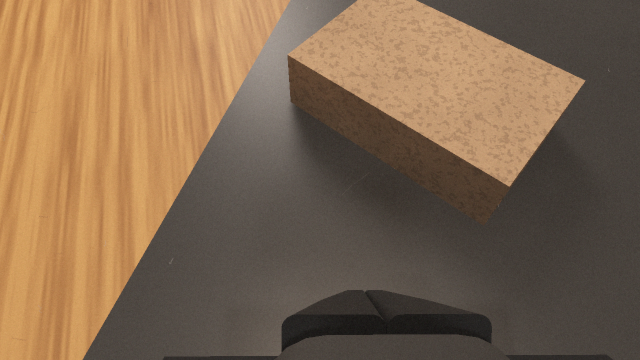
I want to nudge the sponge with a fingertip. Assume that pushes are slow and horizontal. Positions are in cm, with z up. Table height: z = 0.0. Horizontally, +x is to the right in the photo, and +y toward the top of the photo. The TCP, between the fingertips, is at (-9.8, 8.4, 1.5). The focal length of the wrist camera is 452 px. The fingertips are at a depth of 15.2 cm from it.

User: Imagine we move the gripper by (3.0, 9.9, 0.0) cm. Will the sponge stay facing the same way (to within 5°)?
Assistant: Yes.

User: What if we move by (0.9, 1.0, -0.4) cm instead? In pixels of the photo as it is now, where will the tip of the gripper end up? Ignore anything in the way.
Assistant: (387, 289)
